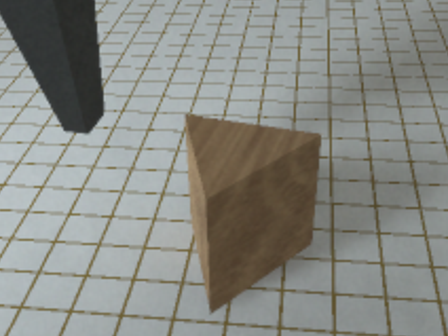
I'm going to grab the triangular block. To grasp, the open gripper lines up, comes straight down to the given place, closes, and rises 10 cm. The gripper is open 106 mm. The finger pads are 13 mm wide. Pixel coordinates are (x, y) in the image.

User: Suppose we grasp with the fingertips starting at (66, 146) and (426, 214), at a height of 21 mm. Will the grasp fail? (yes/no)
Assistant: no
